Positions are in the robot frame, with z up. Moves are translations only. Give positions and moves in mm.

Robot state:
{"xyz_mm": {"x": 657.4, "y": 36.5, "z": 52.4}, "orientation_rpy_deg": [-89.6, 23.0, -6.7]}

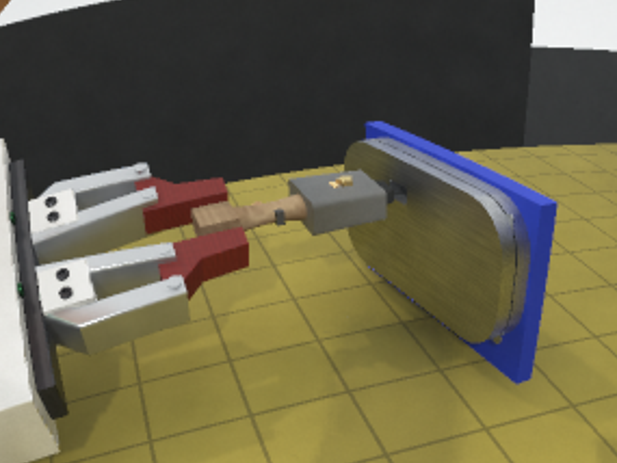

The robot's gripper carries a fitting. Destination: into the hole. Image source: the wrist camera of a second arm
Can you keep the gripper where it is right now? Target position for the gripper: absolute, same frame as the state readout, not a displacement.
{"x": 657.4, "y": 36.5, "z": 52.4}

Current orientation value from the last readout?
[-89.6, 23.0, -6.7]
